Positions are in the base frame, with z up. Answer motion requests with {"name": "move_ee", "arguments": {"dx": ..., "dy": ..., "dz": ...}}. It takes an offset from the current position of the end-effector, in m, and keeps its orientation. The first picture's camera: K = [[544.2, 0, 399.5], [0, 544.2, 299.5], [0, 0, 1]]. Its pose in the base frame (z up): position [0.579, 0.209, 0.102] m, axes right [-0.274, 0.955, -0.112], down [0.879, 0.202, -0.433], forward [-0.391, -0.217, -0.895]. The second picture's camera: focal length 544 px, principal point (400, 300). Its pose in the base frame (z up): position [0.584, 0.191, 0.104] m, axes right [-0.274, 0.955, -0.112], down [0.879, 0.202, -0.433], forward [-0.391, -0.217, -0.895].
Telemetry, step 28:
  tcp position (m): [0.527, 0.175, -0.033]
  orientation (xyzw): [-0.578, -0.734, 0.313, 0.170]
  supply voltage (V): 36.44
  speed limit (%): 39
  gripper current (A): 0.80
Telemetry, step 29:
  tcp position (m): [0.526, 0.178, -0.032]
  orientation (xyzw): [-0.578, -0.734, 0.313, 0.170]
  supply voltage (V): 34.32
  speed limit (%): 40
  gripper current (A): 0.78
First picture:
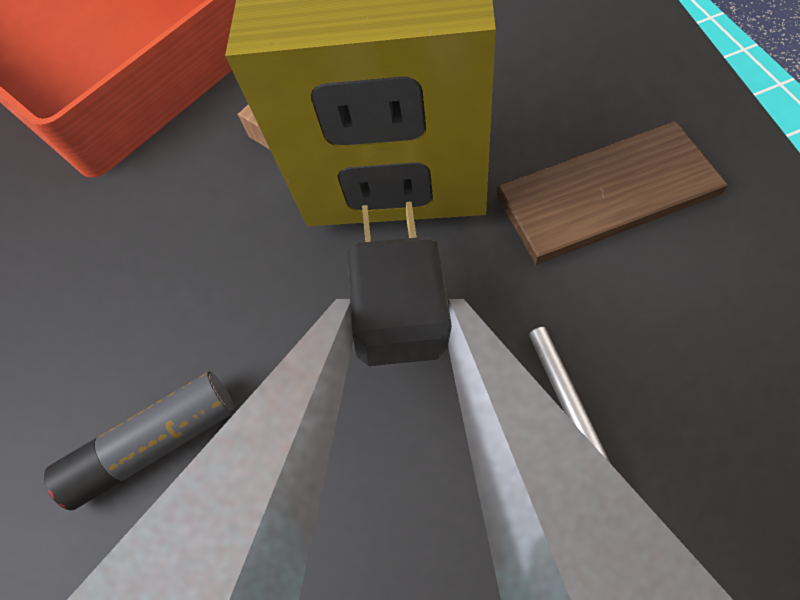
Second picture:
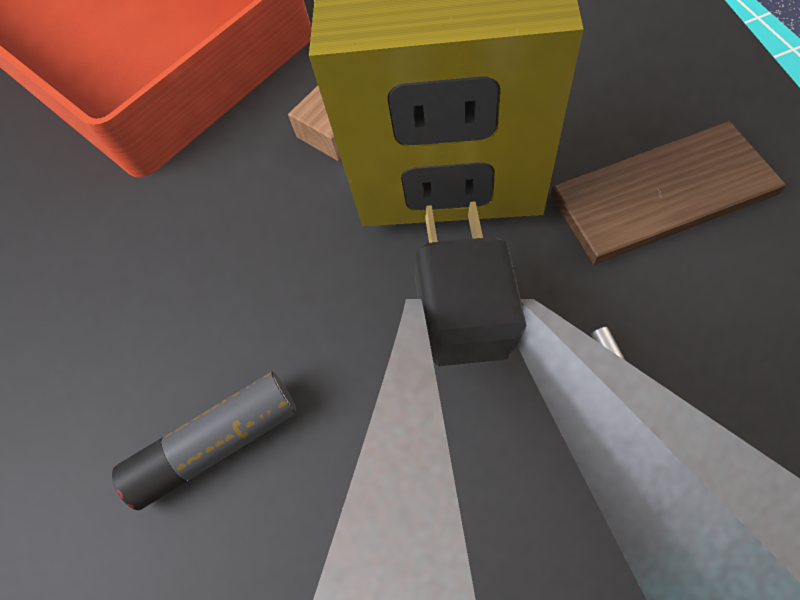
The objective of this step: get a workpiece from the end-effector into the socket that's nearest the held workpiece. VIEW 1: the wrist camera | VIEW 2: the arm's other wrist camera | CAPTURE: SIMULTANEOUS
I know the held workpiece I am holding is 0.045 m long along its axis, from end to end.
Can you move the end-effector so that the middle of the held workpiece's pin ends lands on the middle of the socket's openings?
{"name": "move_ee", "arguments": {"dx": -0.007, "dy": -0.002, "dz": 0.000}}
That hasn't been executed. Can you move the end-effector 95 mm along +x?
{"name": "move_ee", "arguments": {"dx": 0.095, "dy": 0.000, "dz": 0.000}}
